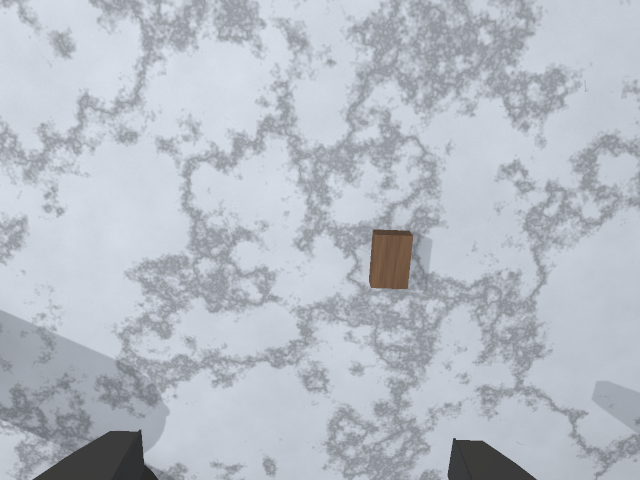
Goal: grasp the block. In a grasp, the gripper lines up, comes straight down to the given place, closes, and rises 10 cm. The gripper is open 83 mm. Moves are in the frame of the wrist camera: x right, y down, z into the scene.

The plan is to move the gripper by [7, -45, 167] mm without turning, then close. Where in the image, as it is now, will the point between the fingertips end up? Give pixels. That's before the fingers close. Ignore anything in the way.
[320, 259]

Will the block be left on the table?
Yes.

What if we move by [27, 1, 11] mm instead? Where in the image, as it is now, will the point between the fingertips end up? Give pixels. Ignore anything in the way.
[392, 439]

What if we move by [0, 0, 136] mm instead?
[309, 342]

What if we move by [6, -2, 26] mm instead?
[319, 409]

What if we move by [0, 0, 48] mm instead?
[304, 394]

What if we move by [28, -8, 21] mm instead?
[388, 397]

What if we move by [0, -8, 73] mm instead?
[306, 356]

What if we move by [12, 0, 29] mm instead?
[338, 411]
